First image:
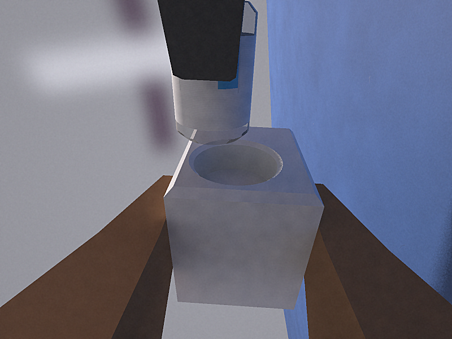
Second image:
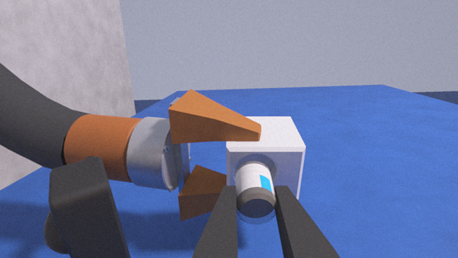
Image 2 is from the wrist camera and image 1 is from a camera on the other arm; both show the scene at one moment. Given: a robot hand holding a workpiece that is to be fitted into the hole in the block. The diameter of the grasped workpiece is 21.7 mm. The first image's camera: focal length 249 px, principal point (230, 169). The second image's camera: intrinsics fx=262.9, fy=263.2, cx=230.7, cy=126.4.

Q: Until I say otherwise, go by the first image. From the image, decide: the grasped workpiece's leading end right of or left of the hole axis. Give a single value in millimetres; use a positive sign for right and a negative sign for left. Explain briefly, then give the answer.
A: Leading end at (213, 132), hole at (235, 158)
Gap along the axis ≈ 10.7 mm
Pushed straight in, it lands at (213, 162)
Its miss has a component of 22.5 px left
Scale that way ≈ 3.01 px/mm
Offset = 22.5 / 3.01 = 7.5 mm
=> -7.5
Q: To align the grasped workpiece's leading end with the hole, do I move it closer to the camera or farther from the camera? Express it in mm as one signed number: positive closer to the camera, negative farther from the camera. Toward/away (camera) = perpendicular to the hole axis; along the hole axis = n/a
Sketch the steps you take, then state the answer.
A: The first image: leading end at (213, 132), hole at (235, 158)
The second image: leading end at (252, 173), hole at (255, 173)
Let g be the gap along the axis, d the offset away from the first image's camera, and s the offset to the right in the first image
s ≈ -7.5 mm
In the first image it looks 7.7 mm out along the axis: 0.88 g + 0.48 d + 0.02 s = 7.7
In the second image it looks -2.2 mm across the axis (right is positive): 0.99 d - 0.1 s = -2.2
Solving: g = 10.5 mm, d = -3.0 mm
=> -3.0
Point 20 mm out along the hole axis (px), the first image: (238, 99)
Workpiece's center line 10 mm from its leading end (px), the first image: (212, 99)
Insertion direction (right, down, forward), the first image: [-0.03, 0.85, 0.52]
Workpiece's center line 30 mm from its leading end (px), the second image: (256, 207)
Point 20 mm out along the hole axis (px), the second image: (258, 192)
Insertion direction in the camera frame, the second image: [0.00, -0.43, 0.90]
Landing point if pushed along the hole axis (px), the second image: (251, 164)
